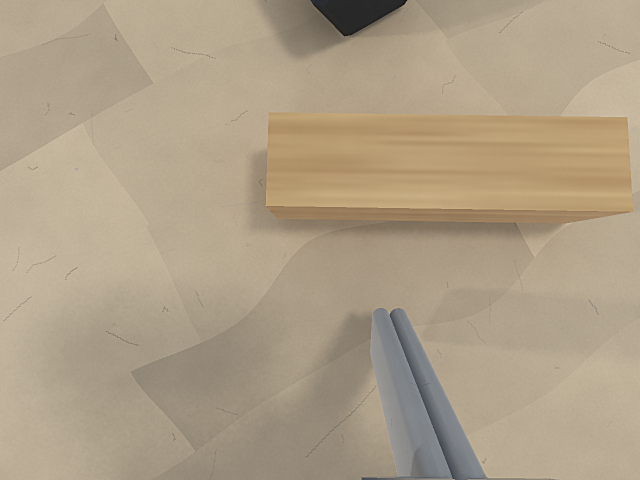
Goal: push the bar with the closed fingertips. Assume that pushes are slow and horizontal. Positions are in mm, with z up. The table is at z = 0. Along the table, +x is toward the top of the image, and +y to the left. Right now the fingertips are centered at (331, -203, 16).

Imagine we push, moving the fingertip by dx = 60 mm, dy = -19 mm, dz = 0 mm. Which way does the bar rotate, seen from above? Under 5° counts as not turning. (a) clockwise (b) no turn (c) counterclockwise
b
